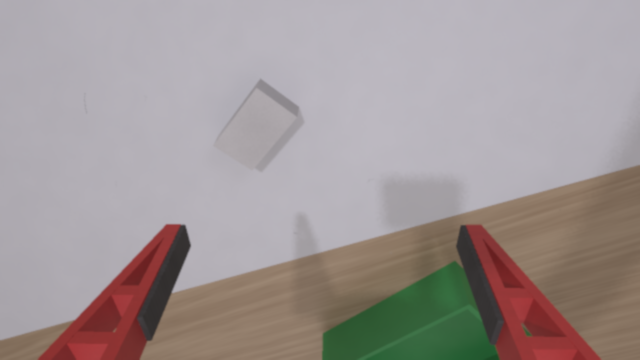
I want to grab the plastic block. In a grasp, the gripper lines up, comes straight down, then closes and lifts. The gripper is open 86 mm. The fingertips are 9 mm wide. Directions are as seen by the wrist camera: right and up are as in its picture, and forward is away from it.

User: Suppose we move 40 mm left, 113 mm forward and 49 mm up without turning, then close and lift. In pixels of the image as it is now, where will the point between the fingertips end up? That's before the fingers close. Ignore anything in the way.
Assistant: (253, 126)

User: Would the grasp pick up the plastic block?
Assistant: Yes.

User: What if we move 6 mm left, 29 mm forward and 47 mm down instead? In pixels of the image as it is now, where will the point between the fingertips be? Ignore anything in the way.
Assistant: (305, 345)

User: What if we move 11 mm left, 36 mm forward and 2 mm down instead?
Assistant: (294, 228)

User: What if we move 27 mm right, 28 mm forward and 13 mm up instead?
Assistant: (392, 191)

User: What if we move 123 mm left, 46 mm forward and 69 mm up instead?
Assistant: (34, 61)

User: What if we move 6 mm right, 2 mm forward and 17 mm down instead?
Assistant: (340, 288)

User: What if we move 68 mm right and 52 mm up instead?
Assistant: (535, 71)

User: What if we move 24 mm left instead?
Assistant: (245, 235)

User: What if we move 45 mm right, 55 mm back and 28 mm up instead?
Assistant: (565, 122)
